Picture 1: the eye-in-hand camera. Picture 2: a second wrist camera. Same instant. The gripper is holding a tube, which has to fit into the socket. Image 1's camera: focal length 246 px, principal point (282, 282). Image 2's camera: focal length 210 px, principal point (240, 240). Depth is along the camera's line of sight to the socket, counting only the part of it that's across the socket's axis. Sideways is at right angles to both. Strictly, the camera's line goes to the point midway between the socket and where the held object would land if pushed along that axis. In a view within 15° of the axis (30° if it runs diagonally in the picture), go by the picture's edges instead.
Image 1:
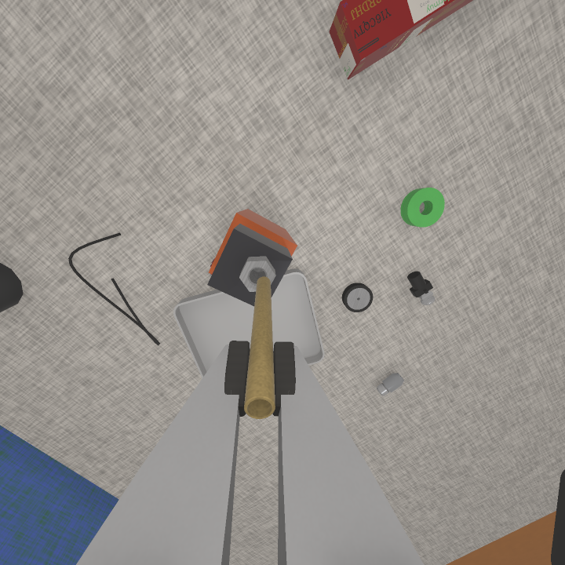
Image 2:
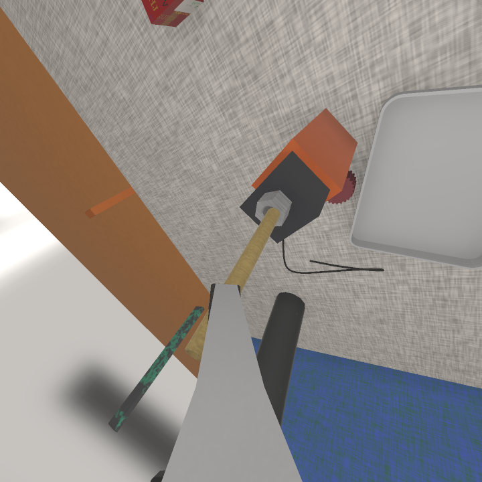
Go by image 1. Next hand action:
Swing the tube's back end 4° toward the camera, pivoting on its tip. Move the tube 3.8 mm left and 2.7 mm toward the camera. Then slide it straight in.
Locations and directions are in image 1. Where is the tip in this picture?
(263, 283)
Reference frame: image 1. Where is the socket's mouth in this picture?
(257, 276)
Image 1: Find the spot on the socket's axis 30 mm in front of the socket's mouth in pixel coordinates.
(255, 295)
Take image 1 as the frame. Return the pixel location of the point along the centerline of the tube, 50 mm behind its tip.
(262, 331)
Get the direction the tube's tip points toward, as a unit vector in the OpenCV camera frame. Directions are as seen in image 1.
[-0.06, -0.37, 0.93]
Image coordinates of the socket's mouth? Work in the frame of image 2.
(269, 214)
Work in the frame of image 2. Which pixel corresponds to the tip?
(273, 213)
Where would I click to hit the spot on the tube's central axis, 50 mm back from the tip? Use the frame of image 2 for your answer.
(239, 275)
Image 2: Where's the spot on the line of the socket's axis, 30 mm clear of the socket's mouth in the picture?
(248, 243)
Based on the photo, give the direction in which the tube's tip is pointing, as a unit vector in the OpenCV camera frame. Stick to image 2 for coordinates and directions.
[0.40, -0.62, 0.67]
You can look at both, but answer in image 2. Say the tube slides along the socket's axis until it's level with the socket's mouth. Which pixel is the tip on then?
(275, 211)
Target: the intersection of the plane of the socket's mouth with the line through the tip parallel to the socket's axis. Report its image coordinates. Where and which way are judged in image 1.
(263, 281)
